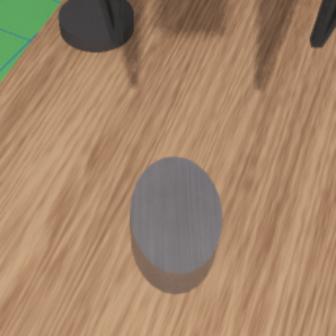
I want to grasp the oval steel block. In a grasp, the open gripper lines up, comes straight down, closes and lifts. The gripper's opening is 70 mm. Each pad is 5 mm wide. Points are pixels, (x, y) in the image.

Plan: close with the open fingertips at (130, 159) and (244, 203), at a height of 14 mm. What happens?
It slips out as the fingers close.
